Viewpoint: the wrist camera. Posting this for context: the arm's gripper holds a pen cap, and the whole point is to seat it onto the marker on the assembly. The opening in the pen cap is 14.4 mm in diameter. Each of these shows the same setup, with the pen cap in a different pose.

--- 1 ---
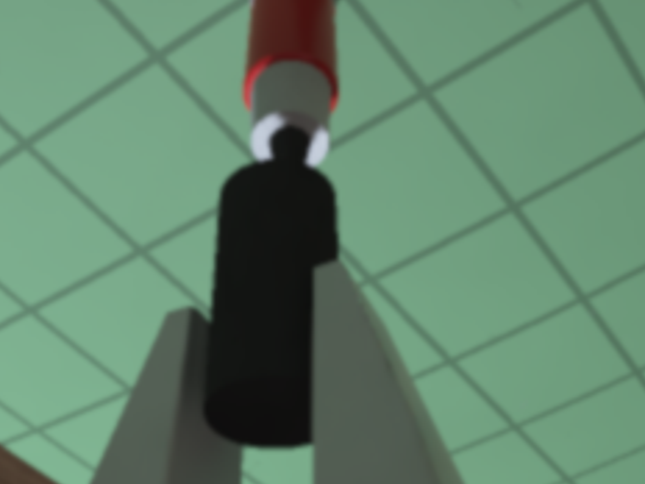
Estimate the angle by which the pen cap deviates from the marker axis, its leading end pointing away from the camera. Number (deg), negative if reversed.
-4.2
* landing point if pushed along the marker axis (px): [279, 168]

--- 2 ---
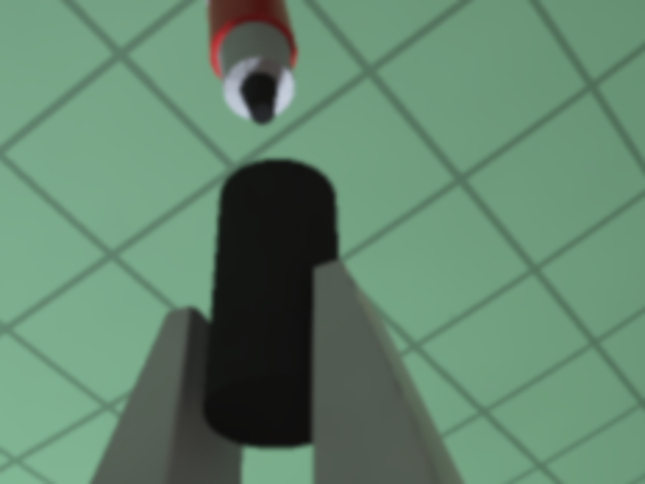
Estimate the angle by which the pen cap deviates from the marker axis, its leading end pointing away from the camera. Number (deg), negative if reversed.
-9.6
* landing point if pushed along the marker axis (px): [264, 113]

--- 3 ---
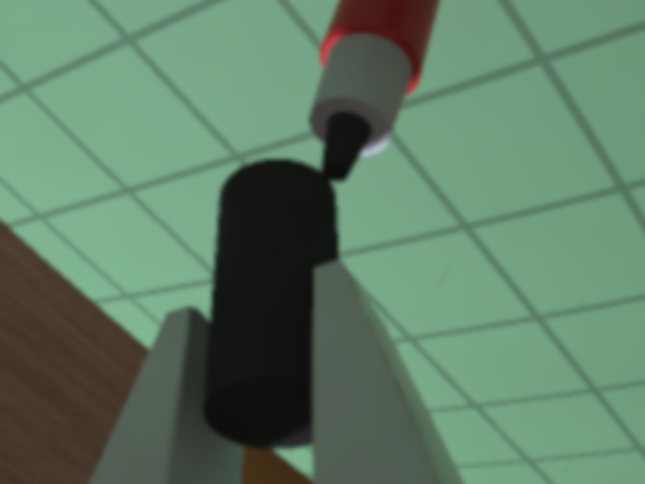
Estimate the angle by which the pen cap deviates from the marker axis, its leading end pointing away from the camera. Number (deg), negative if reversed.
10.0
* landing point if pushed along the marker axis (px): [284, 183]

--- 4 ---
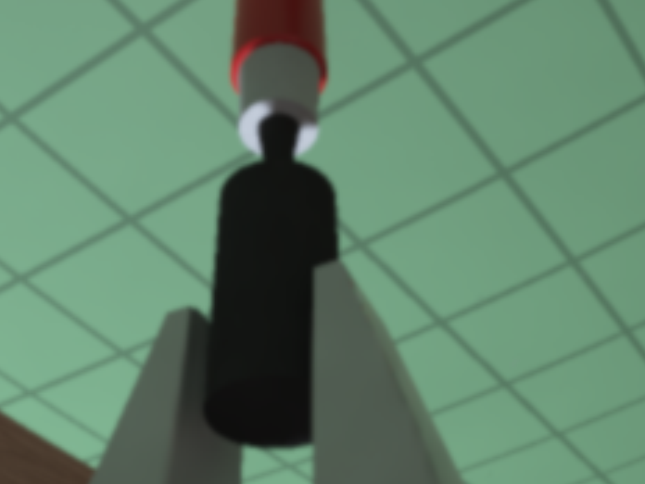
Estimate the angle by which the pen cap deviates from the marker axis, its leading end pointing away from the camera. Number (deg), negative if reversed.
0.0
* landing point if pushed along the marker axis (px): [278, 168]

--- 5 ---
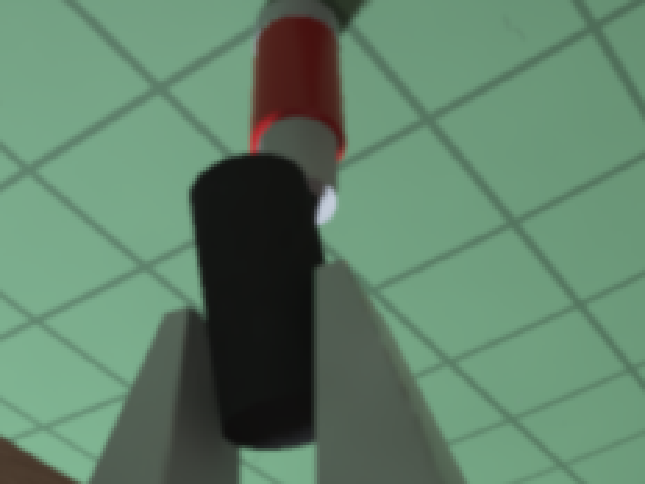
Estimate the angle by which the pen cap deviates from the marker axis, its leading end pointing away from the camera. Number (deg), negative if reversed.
-8.0
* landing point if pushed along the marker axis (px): [248, 180]
